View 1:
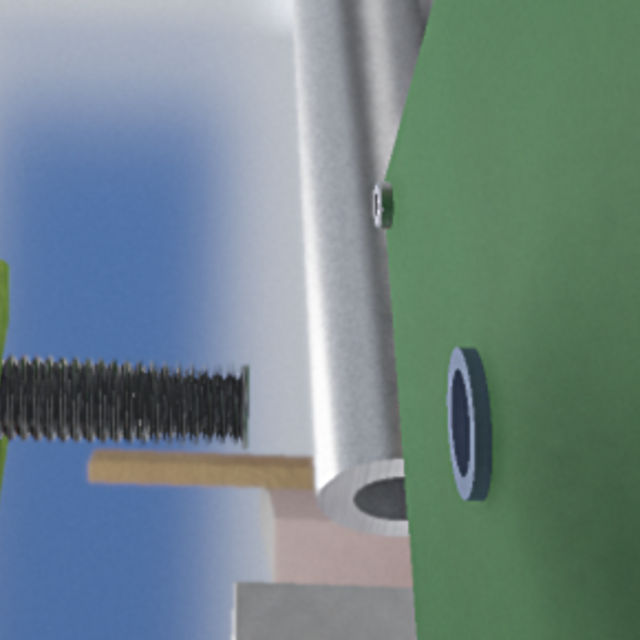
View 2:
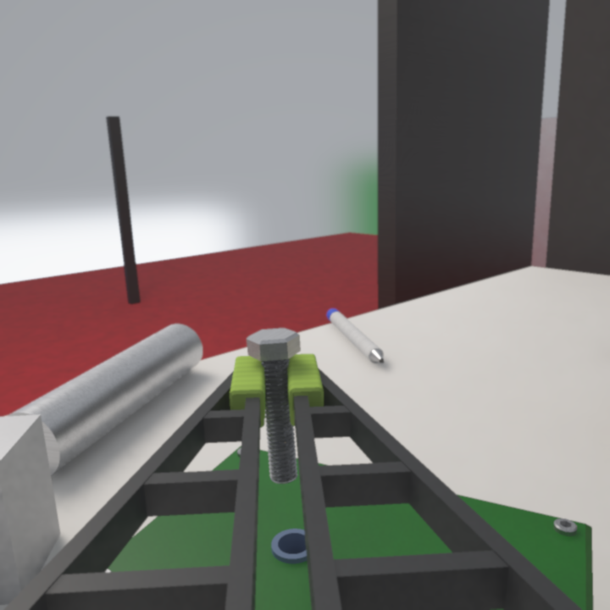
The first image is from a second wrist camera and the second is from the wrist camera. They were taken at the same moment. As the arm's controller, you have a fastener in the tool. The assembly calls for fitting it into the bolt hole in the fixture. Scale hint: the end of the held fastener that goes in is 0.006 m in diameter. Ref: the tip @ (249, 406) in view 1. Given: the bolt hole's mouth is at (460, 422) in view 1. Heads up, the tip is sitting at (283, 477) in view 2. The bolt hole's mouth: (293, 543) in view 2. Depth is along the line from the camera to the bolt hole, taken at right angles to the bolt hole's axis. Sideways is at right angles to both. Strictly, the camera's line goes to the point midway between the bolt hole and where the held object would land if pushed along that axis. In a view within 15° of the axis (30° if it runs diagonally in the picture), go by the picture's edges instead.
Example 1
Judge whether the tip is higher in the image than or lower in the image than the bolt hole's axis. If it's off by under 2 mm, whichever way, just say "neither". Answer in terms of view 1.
neither

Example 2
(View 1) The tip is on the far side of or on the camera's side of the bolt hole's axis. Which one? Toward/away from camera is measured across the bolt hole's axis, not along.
far side

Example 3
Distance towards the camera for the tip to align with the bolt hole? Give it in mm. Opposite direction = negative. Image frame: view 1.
2.6

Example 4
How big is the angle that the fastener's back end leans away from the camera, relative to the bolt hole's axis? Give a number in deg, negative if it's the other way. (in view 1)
3

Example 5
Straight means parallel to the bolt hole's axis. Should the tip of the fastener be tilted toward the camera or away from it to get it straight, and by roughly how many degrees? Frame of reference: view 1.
Away from the camera, 3°
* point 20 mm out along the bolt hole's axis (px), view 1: (177, 412)
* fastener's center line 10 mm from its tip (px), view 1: (112, 401)
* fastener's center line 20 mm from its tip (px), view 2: (277, 389)
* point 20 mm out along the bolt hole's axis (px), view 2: (289, 460)
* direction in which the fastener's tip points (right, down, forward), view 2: [0.06, 0.97, 0.21]
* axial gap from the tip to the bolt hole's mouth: 14.8 mm
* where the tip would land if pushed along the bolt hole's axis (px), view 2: (286, 536)
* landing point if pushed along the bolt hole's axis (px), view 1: (453, 413)

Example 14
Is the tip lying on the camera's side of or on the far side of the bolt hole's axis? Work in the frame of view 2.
far side

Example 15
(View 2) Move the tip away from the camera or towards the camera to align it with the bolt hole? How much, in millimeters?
2.2 mm towards
